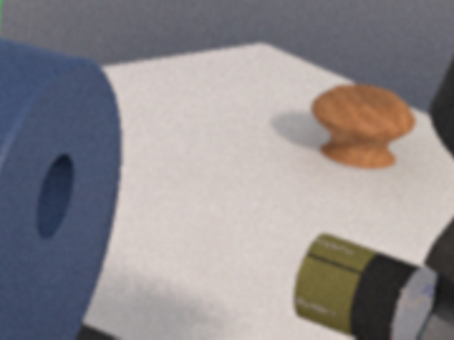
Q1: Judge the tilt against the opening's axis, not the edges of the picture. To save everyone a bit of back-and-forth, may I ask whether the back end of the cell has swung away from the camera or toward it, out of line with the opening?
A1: Toward
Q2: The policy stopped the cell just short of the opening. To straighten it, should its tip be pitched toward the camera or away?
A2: Its tip should be pitched toward the camera.
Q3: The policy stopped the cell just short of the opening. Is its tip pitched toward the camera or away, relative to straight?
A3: Its tip is pitched away from the camera.
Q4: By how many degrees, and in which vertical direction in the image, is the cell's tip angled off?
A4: 4° up
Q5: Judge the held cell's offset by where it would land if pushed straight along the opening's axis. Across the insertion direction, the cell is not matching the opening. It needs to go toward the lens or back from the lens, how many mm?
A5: Toward the lens, 5 mm.
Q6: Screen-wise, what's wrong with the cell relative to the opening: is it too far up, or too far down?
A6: It's too far down on the screen.
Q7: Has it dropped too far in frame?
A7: Yes
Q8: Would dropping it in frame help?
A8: No
